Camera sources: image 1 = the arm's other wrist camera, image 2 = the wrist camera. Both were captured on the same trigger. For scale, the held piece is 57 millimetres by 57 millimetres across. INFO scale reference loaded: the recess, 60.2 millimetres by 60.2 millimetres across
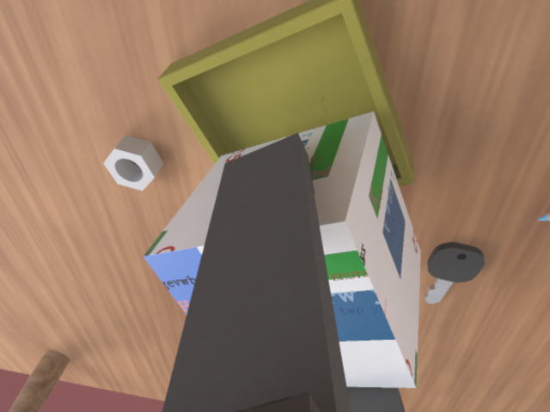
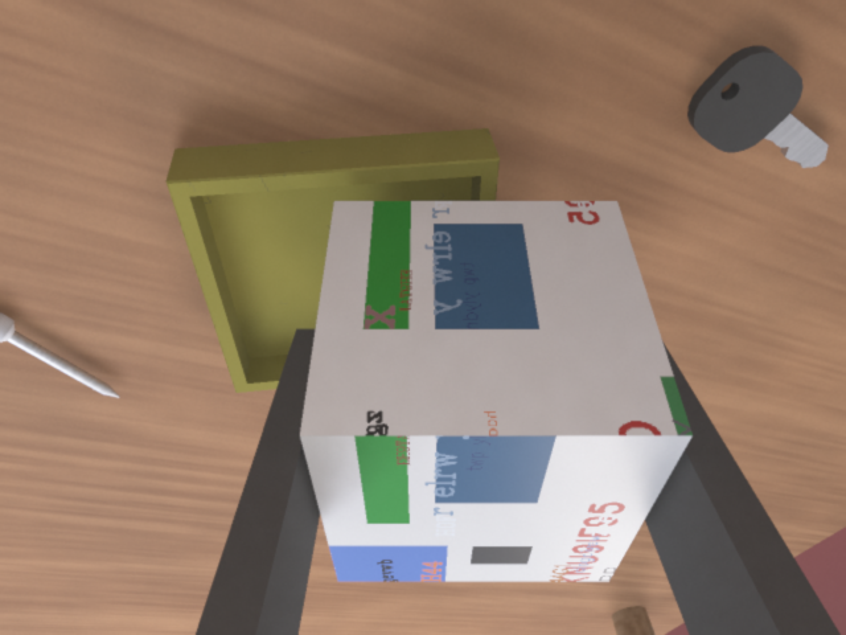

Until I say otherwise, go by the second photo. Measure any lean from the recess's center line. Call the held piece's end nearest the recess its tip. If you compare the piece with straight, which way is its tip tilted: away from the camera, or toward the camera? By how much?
Toward the camera, 2 degrees
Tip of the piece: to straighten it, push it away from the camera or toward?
Away
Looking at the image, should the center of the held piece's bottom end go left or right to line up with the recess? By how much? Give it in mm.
left, 27 mm
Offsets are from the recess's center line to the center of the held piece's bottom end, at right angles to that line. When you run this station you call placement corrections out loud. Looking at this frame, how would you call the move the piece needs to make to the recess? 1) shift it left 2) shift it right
1
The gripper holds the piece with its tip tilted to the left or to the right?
The tip is tilted to the right.
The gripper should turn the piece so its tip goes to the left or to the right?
So the tip goes to the left.
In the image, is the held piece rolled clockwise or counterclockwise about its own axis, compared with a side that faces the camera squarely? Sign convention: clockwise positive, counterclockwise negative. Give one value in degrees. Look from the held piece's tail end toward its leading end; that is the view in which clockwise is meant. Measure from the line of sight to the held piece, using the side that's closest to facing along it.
6
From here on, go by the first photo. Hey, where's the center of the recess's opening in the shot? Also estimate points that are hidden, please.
(289, 133)
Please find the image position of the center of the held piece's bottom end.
(320, 203)
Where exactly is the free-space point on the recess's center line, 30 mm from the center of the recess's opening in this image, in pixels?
(272, 188)
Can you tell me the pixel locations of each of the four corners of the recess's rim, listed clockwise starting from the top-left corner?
(171, 85), (341, 12), (401, 178), (254, 212)
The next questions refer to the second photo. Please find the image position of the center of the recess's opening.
(350, 292)
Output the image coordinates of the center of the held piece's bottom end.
(468, 298)
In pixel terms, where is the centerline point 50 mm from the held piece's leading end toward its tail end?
(481, 496)
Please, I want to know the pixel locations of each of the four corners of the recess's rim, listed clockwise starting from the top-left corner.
(189, 196), (481, 175), (468, 362), (247, 383)
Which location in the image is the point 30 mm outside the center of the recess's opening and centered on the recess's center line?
(356, 390)
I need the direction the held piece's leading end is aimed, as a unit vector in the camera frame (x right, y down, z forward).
[0.00, -0.74, 0.67]
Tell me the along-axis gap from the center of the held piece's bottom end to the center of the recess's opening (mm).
7 mm
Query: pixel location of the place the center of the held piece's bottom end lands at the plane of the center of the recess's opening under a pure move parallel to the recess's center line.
(463, 278)
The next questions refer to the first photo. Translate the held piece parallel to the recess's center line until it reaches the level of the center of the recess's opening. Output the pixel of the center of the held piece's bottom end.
(323, 191)
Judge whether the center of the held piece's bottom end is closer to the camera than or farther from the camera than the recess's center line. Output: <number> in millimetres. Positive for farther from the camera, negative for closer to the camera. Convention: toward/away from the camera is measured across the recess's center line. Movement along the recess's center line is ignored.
22
